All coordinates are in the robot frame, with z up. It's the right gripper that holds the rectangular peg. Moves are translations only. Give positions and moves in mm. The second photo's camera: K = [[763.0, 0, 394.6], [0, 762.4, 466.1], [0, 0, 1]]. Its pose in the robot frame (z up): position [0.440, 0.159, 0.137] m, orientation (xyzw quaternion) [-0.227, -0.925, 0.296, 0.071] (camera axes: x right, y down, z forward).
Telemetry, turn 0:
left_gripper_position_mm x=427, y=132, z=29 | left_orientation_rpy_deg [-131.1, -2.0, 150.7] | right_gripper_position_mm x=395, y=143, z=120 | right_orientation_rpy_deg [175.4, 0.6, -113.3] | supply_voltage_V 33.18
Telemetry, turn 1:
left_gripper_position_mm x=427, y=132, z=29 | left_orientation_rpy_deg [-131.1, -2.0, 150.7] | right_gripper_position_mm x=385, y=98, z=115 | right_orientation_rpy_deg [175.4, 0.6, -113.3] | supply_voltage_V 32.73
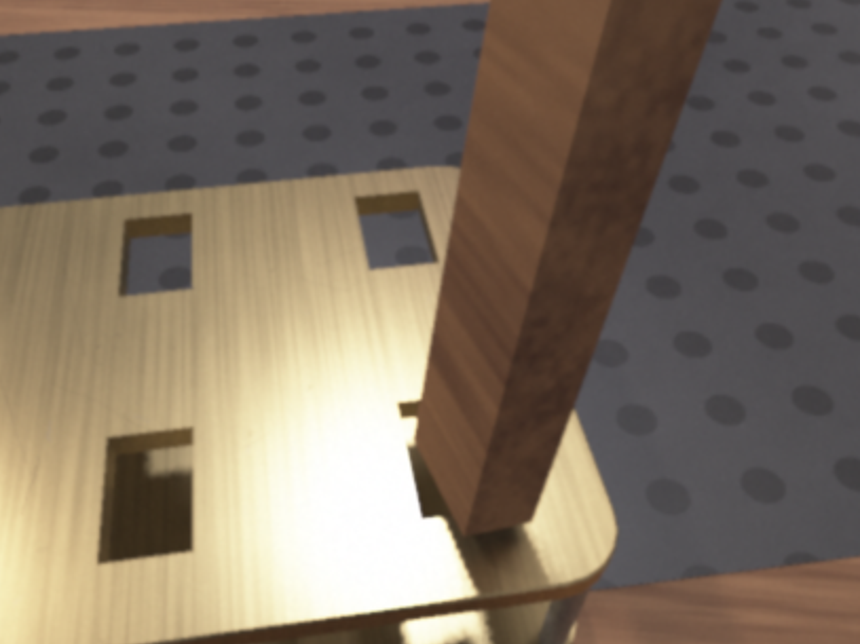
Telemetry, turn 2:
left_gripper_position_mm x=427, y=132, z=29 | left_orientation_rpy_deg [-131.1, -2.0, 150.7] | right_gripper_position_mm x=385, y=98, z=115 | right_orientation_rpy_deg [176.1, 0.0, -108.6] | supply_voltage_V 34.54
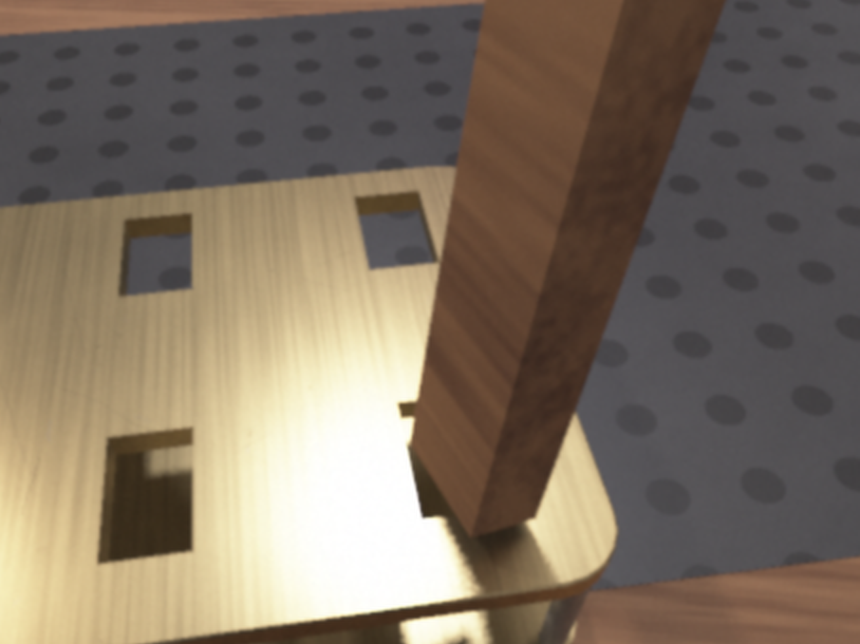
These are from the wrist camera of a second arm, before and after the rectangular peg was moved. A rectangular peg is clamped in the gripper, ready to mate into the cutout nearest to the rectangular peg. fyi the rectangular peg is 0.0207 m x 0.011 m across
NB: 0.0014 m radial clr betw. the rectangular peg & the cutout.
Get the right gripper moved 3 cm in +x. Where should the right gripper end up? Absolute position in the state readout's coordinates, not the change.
x=415, y=98, z=115

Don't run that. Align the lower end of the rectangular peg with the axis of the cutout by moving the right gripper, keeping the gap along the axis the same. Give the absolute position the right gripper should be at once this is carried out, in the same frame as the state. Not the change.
x=384, y=91, z=115
